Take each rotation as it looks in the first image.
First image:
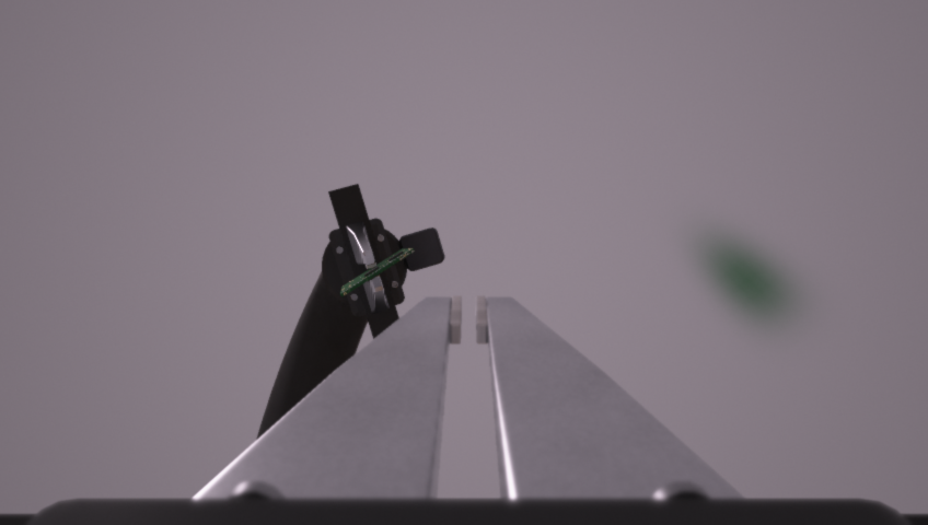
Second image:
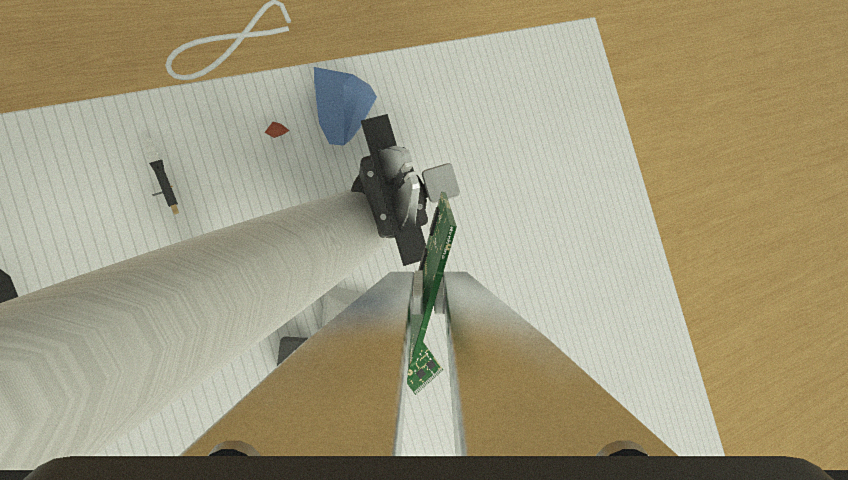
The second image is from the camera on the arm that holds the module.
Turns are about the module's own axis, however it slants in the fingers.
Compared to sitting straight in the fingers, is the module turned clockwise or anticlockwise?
Anticlockwise
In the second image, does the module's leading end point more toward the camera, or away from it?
Away
